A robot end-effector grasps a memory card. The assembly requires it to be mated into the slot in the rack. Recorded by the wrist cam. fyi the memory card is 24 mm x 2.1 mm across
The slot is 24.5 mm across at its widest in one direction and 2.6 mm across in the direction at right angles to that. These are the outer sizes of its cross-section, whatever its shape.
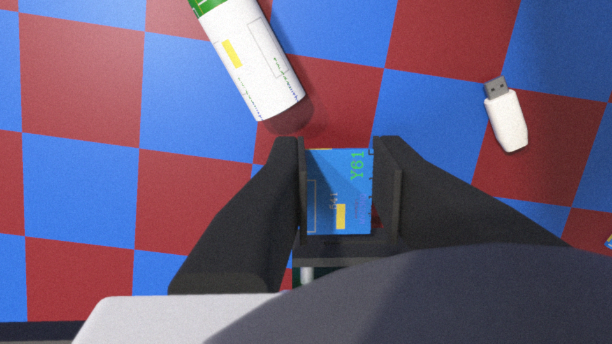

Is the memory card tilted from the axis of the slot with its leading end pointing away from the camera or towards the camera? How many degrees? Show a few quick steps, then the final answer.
If it were straight, the memory card would be seen about 64° from end-on
It's seen about 65° from end-on
Its back end leans 65 - 64 = 1° away from the camera, so its leading end points towards the camera
Answer: Towards, 1 degree

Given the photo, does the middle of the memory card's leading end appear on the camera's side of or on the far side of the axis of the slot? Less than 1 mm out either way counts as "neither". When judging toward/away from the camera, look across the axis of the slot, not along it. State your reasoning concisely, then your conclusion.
Leading end at (337, 233), slot at (356, 242)
Gap along the axis ≈ 5.6 mm
Pushed straight in, it lands at (336, 247)
Its miss has a component of 5.6 px towards the camera
Scale that way ≈ 1.22 px/mm
Offset = 5.6 / 1.22 = 4.6 mm
Answer: Camera's side

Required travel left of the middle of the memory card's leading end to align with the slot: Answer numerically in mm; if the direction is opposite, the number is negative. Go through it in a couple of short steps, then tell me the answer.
Leading end at (337, 233), slot at (356, 242)
Gap along the axis ≈ 5.6 mm
Pushed straight in, it lands at (336, 247)
Its miss has a component of 19.5 px left
Scale that way ≈ 2.7 px/mm
Offset = 19.5 / 2.7 = 7.2 mm
Answer: -7.2
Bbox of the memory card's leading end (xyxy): [304, 231, 370, 235]
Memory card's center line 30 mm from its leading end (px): (338, 154)
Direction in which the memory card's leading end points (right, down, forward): [0.00, 0.95, 0.32]
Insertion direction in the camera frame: [0.00, 0.95, 0.32]
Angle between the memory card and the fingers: 90 degrees
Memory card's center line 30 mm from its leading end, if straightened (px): (338, 154)
